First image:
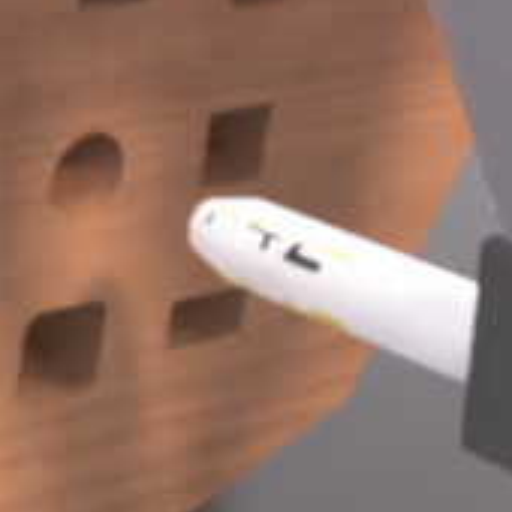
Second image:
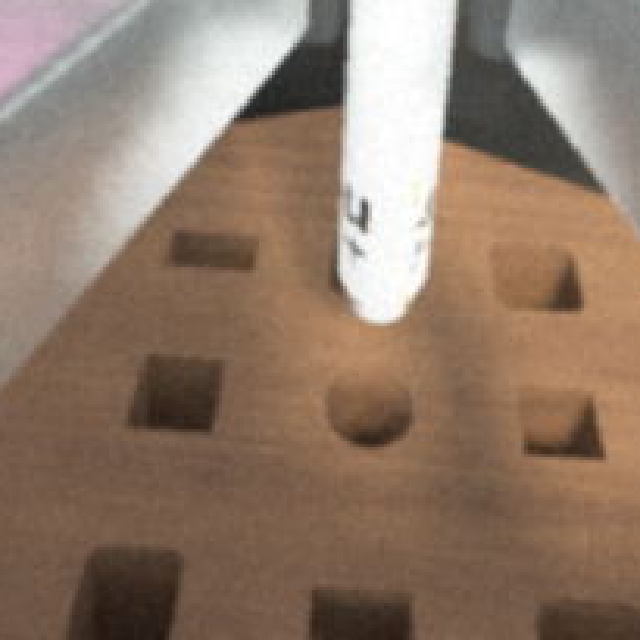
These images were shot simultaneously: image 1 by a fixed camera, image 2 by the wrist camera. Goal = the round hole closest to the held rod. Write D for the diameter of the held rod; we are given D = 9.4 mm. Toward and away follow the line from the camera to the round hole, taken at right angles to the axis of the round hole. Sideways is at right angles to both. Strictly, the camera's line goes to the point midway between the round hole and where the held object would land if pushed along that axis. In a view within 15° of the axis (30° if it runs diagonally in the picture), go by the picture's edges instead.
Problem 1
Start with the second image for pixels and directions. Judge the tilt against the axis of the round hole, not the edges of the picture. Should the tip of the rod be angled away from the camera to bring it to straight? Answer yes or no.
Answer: no

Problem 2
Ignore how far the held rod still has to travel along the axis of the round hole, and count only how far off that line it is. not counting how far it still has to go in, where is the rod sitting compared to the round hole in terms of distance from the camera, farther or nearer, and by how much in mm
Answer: nearer, 2 mm

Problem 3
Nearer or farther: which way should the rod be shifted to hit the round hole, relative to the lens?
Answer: Farther
